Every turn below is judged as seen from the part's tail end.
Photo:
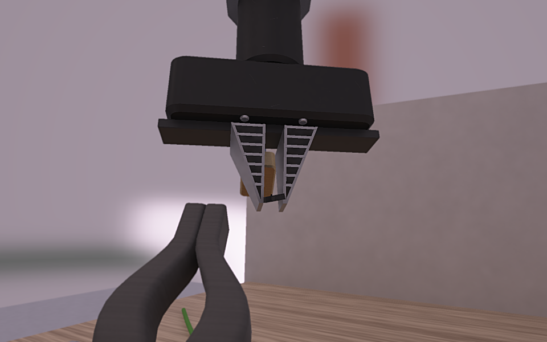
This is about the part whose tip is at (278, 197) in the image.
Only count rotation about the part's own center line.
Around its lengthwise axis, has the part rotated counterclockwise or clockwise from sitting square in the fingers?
clockwise
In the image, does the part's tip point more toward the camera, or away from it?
toward
